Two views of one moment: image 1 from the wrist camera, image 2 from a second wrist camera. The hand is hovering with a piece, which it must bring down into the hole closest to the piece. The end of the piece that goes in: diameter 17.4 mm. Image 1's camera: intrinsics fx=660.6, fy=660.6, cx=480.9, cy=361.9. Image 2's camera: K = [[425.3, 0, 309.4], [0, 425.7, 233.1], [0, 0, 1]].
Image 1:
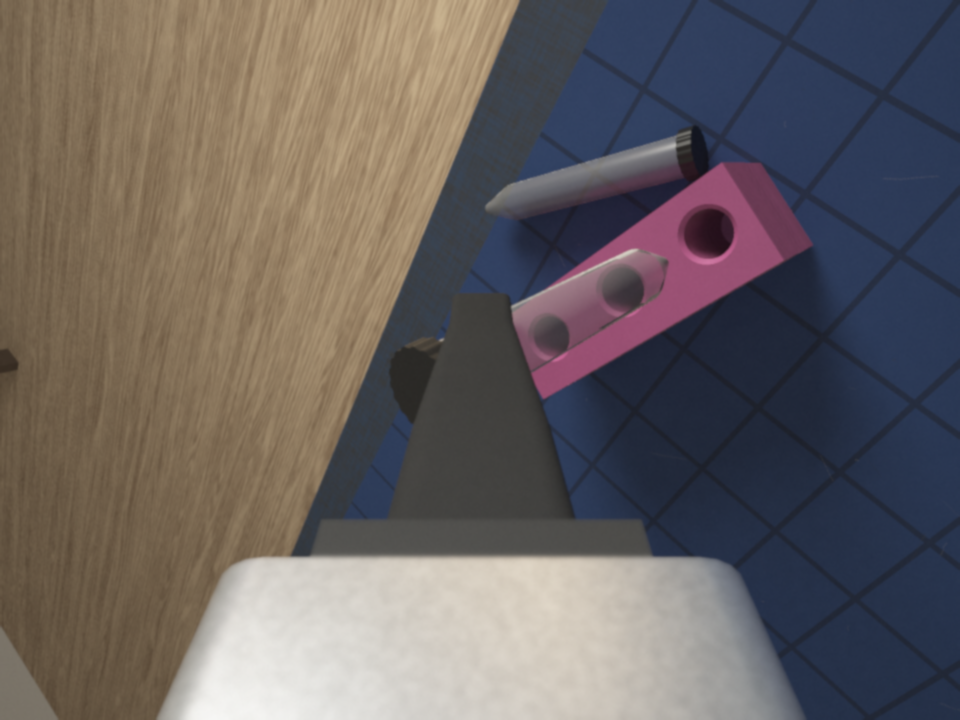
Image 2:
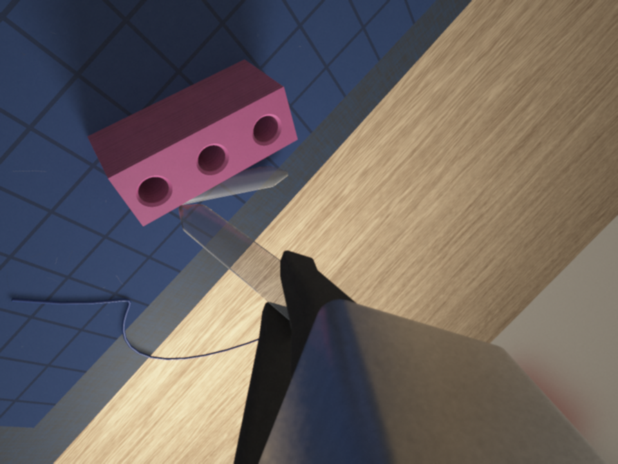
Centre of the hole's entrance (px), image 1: x=707, y=234
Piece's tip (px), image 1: x=662, y=263
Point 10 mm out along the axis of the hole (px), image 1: x=698, y=236
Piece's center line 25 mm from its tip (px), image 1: x=623, y=284
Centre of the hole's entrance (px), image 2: x=154, y=191
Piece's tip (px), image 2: x=182, y=208
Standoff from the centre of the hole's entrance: 3.03 cm
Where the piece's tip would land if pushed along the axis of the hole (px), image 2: x=164, y=181
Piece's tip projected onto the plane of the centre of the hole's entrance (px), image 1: x=692, y=253

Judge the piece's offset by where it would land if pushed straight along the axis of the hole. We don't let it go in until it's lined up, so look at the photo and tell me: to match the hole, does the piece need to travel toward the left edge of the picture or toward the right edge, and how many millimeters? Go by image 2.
Toward the left edge, 7.9 mm

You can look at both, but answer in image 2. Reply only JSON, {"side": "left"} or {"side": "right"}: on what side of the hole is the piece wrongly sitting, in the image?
{"side": "right"}

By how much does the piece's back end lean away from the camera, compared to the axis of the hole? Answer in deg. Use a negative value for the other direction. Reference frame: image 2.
-3

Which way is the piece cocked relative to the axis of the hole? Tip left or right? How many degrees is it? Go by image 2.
11° left

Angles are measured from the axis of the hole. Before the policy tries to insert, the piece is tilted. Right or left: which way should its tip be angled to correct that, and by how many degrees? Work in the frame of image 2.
Right, 11 degrees

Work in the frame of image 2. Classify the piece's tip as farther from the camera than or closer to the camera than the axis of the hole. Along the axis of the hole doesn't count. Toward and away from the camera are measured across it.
Closer

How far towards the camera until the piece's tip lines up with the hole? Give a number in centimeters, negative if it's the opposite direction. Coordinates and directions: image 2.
-0.30

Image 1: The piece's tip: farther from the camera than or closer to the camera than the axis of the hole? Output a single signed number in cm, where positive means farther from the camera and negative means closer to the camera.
0.66

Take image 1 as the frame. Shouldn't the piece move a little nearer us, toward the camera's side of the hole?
Yes
